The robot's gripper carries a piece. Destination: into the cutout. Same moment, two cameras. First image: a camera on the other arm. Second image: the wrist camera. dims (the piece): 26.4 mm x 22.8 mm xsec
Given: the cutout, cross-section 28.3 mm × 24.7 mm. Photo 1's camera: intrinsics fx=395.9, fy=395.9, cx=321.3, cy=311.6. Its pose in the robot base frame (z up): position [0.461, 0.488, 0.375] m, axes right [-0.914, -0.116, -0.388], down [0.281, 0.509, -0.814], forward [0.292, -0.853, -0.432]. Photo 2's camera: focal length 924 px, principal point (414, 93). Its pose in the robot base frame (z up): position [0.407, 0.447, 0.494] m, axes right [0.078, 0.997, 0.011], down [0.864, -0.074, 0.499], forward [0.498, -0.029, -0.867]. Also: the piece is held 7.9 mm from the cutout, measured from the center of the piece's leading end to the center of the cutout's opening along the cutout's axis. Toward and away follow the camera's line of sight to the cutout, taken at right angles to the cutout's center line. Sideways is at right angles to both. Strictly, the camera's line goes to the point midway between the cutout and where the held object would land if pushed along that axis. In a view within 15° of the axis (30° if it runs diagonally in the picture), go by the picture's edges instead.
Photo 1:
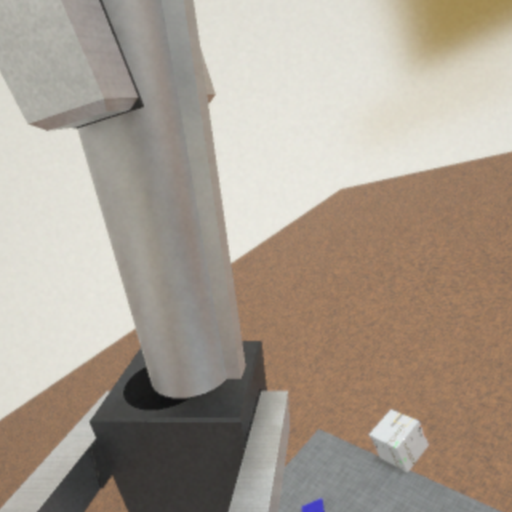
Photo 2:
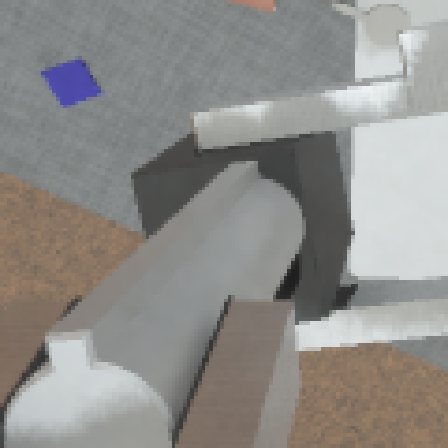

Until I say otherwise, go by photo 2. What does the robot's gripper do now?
Twist the piece 2° counterclockwise, as seen from its rear end. Shift the piece 3 mm left and 12 mm down in the image. Then push it straight in.
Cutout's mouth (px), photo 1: (165, 382)
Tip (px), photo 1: (193, 373)
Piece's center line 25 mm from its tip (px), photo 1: (176, 297)
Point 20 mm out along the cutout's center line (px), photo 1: (150, 329)
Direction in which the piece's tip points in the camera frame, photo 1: [0.02, 0.87, 0.49]
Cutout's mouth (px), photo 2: (250, 266)
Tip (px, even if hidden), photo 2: (255, 224)
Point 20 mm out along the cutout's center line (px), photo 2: (232, 295)
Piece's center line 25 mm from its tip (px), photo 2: (229, 260)
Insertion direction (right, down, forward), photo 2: [0.02, -0.13, 0.99]
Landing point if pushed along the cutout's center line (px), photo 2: (261, 215)
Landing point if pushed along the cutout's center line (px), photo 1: (197, 393)
